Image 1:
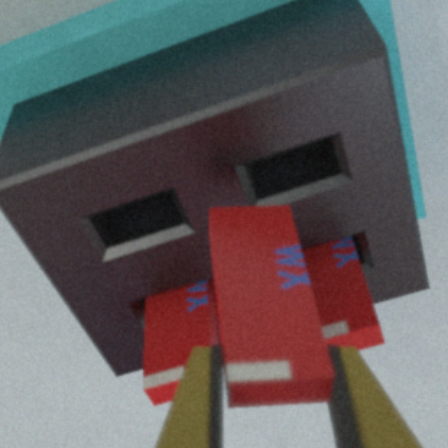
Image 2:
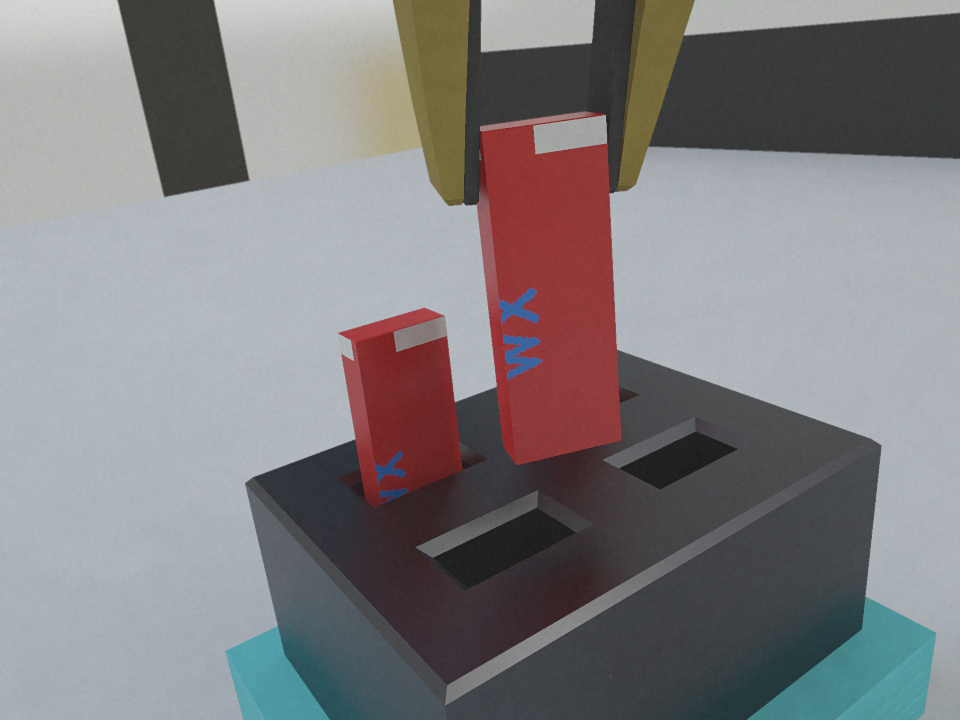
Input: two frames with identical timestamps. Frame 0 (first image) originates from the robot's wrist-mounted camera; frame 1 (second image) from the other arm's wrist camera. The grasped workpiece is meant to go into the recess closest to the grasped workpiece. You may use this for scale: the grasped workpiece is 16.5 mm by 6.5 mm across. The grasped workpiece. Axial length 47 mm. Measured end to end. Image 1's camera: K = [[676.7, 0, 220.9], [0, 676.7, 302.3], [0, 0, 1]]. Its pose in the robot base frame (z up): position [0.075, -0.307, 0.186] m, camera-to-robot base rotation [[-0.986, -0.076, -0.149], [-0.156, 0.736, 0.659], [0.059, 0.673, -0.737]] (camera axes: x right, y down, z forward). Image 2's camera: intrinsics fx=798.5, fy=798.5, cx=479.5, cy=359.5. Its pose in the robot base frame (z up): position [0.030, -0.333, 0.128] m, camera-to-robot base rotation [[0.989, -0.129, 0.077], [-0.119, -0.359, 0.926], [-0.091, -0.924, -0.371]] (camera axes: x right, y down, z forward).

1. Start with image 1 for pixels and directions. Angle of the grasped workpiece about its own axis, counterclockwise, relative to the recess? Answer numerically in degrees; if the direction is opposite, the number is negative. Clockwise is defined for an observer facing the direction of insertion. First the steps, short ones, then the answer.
Across its leading end, its midline runs from [209, 220] to [287, 217]
Matched to the recess, that would run from [211, 231] to [286, 206]
So it's rolled about 19° clockwise
Final answer: -19
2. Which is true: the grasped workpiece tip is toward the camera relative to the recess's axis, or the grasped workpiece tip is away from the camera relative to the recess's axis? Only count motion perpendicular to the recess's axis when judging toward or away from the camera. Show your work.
Image 1: leading end at [248, 218], recess at [294, 174]
Image 2: leading end at [561, 443], recess at [504, 535]
Let g be the gap along the axis, d the offset away from image 1's camera, and s the offset to the right in image 1
s ≈ -11.5 mm
In image 1 it looks 6.2 mm out along the axis: 0.54 g + 0.84 d + 0.06 s = 6.2
In image 2 it looks 12.6 mm out along the axis: 0.83 g + 0.5 d - 0.26 s = 12.6
Solving: g = 10.8 mm, d = 1.2 mm
Final answer: Away
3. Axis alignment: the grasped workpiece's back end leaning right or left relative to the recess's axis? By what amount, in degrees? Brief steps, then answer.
Leading end at [248, 218]
30 mm back along its center line: [266, 318]
If it were straight, that would be at [263, 318]
The difference has a component of 2.8 px right
At about 5.7 px/mm, that's 2.8 / 5.7 = 0.5 mm
Its back end leans asin(0.5 / 30) = 1° that way, so its leading end points left
Final answer: Right, 1°
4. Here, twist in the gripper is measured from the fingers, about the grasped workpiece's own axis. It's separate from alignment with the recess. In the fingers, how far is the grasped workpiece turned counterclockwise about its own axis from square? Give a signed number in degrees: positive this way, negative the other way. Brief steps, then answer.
Across its leading end, its midline runs from [209, 220] to [287, 217]
Square in the fingers, that would run from [209, 220] to [287, 217]
So it's rolled about 0°
Final answer: 0
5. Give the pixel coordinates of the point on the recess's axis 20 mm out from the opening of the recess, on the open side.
[309, 228]
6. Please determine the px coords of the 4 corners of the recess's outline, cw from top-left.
[245, 170], [334, 140], [343, 178], [258, 205]
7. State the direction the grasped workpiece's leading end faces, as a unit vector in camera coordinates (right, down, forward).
[-0.08, -0.67, 0.74]
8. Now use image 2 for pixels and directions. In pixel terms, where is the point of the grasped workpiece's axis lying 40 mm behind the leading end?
[540, 175]
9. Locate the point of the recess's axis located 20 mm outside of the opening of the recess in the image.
[493, 414]
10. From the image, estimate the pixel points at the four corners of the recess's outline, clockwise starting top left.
[431, 547], [536, 498], [577, 523], [468, 579]
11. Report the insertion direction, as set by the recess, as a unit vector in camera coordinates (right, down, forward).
[0.09, 0.92, 0.37]
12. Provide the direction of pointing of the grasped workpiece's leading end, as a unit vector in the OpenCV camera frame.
[0.11, 0.92, 0.37]
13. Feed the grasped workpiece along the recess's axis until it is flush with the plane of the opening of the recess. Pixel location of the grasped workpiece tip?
[565, 507]
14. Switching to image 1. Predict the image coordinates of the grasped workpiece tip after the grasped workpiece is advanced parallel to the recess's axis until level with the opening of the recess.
[244, 189]
